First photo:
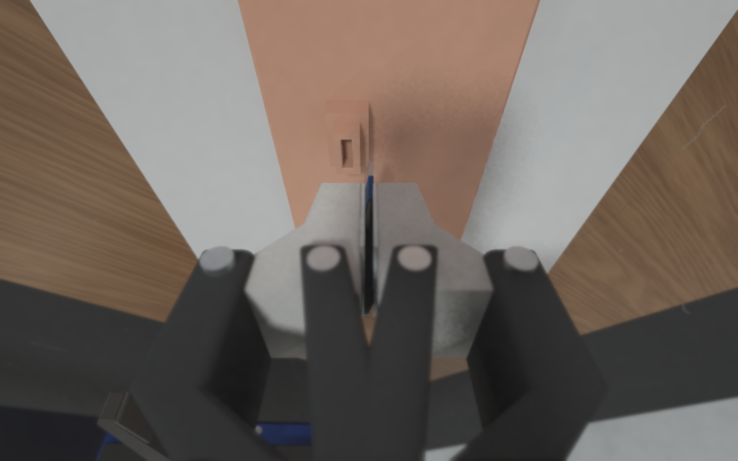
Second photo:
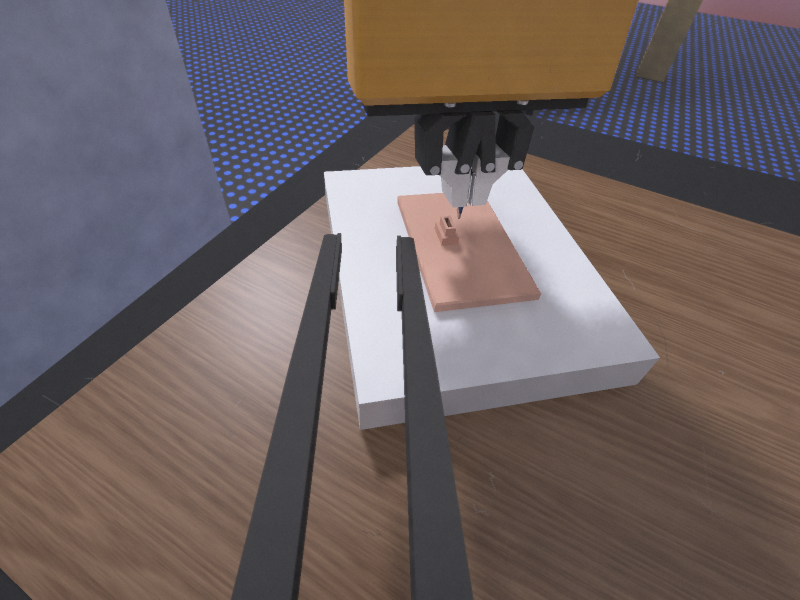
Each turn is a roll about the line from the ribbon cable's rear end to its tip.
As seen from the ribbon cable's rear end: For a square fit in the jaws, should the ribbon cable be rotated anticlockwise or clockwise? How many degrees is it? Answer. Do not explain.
9 degrees anticlockwise
